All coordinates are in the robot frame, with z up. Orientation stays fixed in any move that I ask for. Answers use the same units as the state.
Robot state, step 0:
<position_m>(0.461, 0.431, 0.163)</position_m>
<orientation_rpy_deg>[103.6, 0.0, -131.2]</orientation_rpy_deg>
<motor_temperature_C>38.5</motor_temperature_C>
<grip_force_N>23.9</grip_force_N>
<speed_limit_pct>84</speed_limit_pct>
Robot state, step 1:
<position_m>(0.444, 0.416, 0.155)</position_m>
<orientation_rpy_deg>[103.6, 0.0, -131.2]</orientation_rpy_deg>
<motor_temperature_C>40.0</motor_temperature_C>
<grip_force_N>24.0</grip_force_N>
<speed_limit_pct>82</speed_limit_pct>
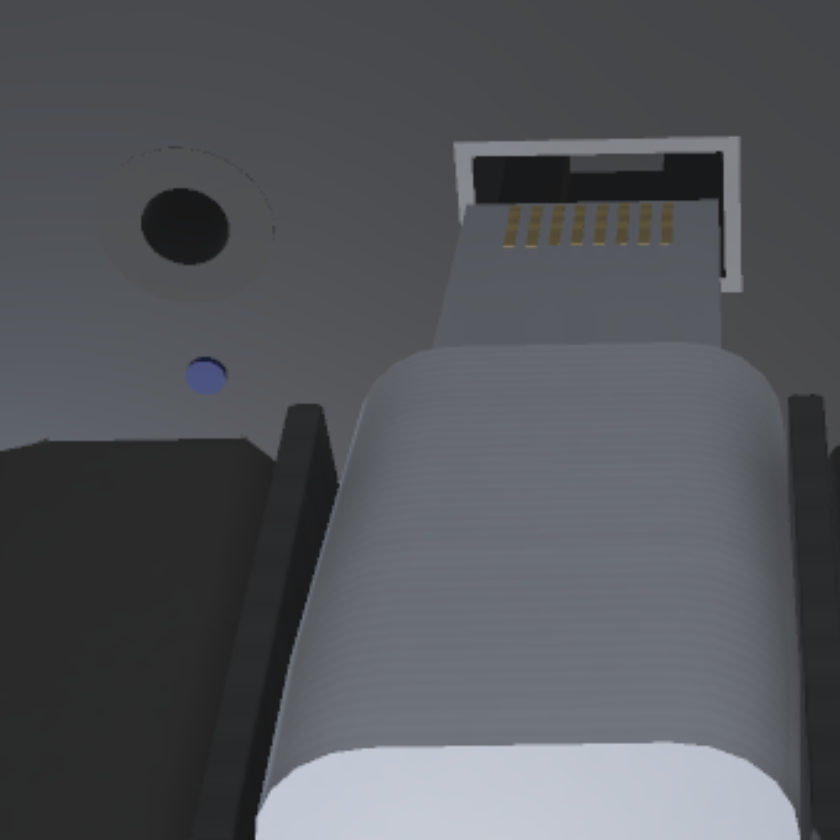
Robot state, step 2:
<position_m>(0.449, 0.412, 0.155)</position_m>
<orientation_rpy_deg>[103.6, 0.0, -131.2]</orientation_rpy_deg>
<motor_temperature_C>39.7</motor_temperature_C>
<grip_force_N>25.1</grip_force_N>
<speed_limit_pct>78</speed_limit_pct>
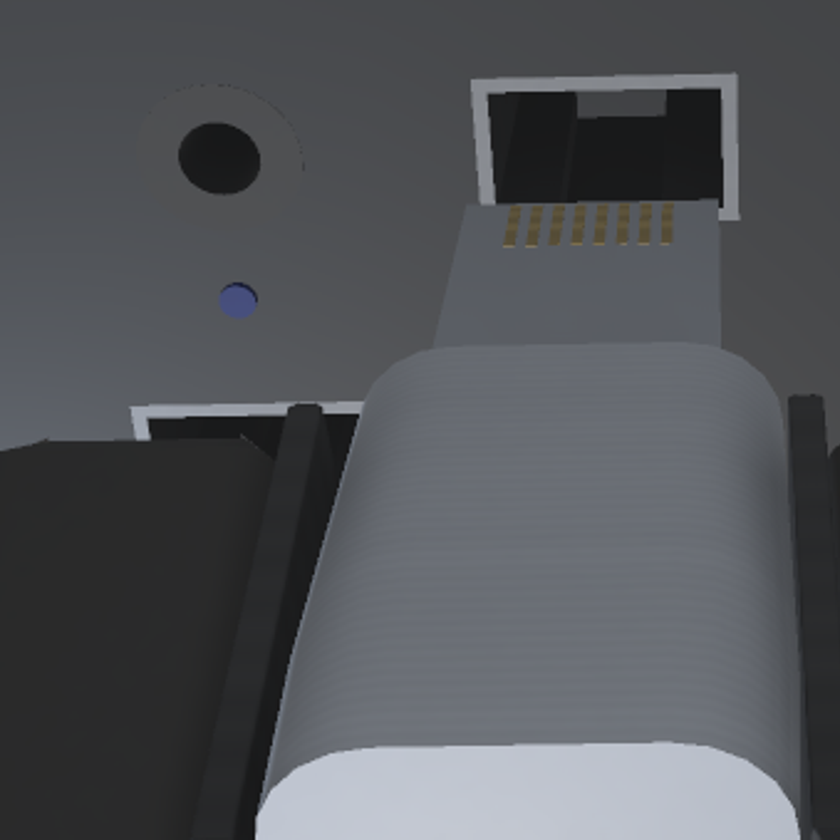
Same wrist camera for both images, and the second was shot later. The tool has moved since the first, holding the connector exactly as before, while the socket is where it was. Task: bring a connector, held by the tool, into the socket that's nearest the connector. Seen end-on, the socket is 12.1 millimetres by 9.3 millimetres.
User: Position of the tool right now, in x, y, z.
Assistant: (0.449, 0.412, 0.155)

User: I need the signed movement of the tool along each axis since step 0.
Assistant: (-0.012, -0.019, -0.008)

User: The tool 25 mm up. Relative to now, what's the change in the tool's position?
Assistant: (0.000, 0.000, 0.025)
